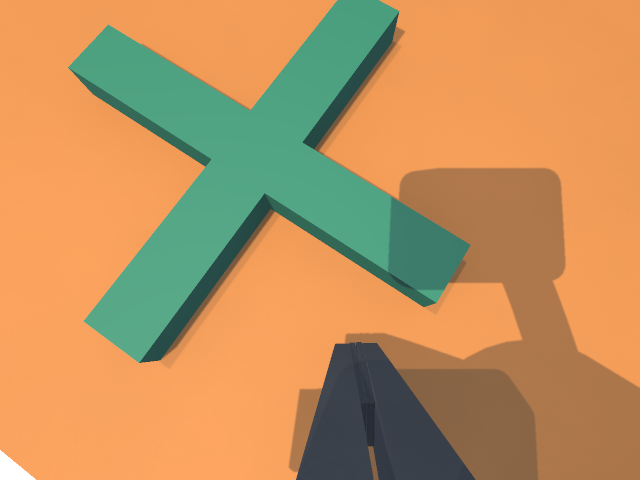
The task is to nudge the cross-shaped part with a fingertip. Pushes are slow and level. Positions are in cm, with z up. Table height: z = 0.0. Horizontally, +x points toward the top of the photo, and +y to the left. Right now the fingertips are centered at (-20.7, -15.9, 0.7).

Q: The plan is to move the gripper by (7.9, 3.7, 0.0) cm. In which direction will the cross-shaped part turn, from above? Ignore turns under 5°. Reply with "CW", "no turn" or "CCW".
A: no turn

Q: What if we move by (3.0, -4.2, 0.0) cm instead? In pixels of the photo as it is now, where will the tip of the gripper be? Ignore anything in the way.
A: (487, 260)

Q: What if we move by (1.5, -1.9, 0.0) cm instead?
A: (416, 309)
